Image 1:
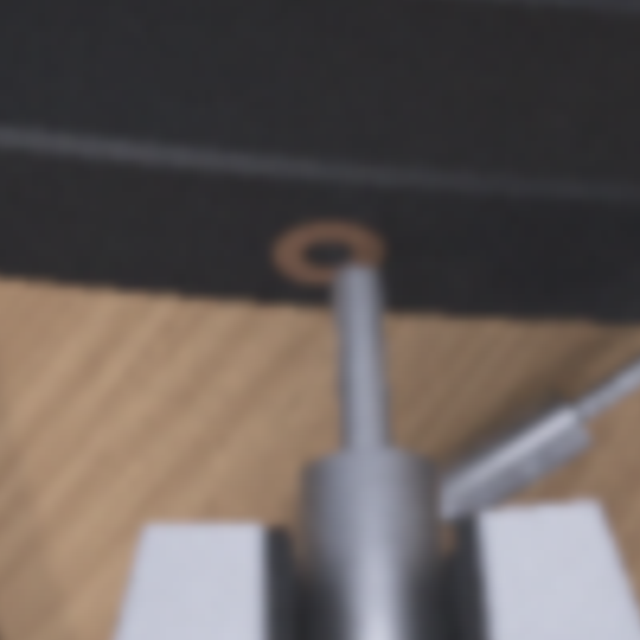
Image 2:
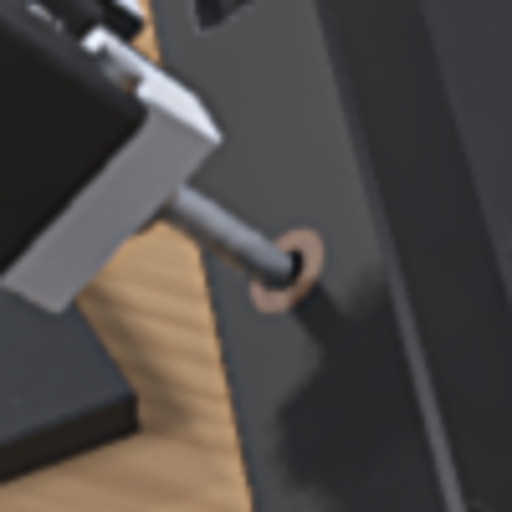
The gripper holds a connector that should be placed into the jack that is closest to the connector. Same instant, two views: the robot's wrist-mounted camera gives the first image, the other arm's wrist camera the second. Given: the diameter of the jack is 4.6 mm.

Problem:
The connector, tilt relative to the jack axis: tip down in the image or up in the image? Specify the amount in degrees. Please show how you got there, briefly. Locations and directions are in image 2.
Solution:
Tip at (280, 274)
10 mm back along its center line: (207, 226)
If it were straight, that would be at (208, 224)
The difference has a component of 2.4 px down in the image
At about 10.83 px/mm, that's 2.4 / 10.83 = 0.2 mm
Its rear end leans asin(0.2 / 10) = 1° that way, so its tip points up in the image
=> Up, 1°
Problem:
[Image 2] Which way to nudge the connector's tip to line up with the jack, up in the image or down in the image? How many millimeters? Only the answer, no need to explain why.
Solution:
Up, 0.7 mm
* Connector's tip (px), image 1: (356, 273)
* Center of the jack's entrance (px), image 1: (328, 253)
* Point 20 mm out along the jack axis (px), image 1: (337, 475)
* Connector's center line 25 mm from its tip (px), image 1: (373, 562)
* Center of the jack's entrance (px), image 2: (287, 270)
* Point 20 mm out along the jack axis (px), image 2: (143, 169)
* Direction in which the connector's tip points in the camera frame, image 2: [0.70, 0.48, 0.53]
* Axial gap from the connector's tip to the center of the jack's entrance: 2.0 mm
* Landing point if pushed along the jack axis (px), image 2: (294, 284)
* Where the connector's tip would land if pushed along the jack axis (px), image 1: (355, 253)
